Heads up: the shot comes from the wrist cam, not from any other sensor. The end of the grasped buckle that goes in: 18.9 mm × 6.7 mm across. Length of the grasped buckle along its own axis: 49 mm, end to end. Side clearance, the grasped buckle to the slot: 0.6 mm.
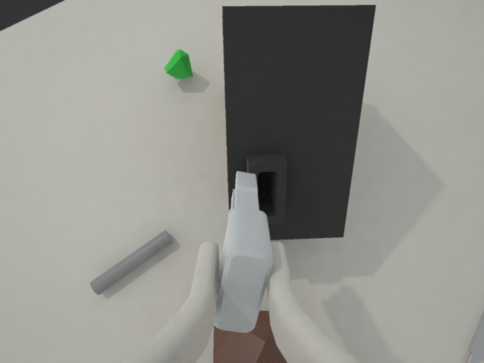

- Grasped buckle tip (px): (241, 194)
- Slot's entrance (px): (267, 194)
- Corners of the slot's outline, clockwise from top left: (257, 171), (277, 171), (276, 216), (257, 216)
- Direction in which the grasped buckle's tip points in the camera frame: [0.00, -0.41, 0.91]
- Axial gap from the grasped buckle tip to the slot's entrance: 13.4 mm
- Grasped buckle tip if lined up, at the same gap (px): (272, 211)
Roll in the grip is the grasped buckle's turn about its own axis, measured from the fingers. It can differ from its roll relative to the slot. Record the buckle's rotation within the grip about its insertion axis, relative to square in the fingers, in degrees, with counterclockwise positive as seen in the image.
-11°
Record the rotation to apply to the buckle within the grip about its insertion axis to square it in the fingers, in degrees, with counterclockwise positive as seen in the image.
+11°
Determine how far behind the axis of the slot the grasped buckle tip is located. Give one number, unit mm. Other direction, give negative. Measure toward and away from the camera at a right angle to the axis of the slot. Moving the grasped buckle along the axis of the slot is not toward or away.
-9.0
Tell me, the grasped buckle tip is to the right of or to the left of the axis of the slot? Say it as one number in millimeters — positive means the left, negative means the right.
+9.4
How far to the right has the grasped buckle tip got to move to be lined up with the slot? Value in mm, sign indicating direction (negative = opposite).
+9.4
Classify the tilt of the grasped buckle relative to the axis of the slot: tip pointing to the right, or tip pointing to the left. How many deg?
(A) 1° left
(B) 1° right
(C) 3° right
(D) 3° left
C
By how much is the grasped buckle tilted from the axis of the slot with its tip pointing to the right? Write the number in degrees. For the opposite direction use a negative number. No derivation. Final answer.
+3
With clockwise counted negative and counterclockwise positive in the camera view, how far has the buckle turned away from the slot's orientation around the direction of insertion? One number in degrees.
-11°
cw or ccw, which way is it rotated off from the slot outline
cw
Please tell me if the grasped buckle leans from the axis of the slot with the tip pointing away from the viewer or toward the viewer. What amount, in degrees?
Away, 1°
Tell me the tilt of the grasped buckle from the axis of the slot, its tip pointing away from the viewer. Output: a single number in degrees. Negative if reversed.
+1
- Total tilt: 3°
